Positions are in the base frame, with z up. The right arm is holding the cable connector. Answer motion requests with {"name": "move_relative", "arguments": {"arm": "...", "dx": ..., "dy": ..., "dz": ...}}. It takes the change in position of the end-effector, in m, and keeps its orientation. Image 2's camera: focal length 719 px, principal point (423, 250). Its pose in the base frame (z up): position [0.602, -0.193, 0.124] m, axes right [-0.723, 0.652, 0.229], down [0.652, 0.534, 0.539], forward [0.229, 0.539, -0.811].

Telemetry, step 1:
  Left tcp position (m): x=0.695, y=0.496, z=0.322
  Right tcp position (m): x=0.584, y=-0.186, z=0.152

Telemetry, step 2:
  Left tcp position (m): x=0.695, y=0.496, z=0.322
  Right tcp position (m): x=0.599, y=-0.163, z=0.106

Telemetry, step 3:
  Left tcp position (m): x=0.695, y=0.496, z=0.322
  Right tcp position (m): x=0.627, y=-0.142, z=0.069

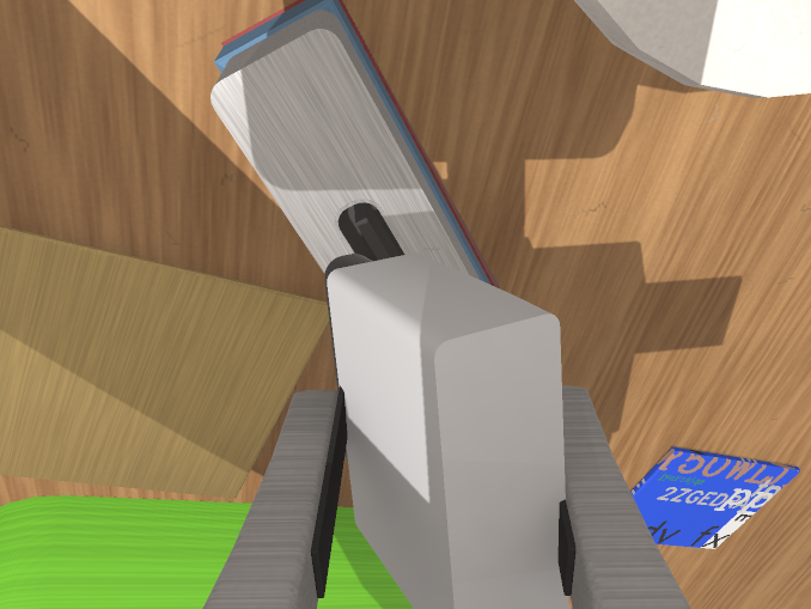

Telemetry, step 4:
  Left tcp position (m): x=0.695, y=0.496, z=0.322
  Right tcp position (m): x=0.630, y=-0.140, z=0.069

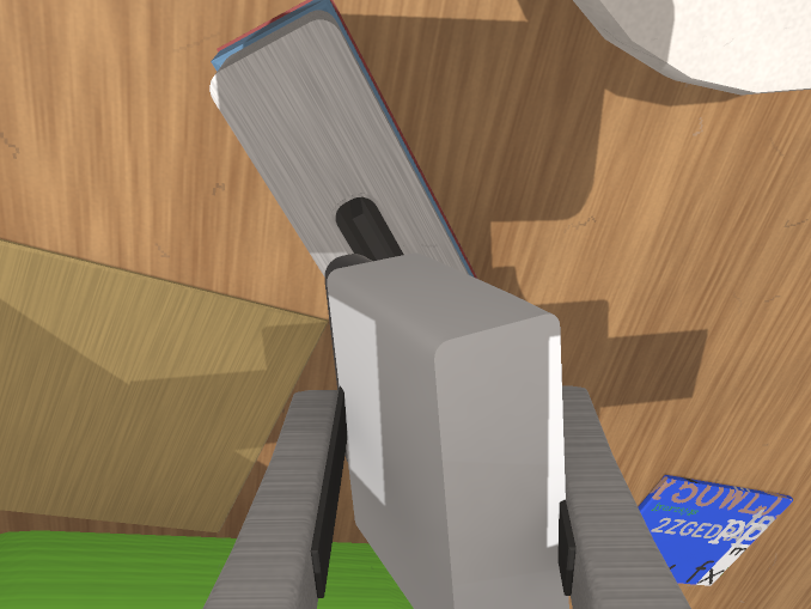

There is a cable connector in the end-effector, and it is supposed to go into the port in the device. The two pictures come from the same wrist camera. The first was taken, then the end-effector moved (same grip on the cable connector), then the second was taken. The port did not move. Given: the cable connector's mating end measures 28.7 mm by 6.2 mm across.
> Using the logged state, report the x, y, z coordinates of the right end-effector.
x=0.630, y=-0.140, z=0.069
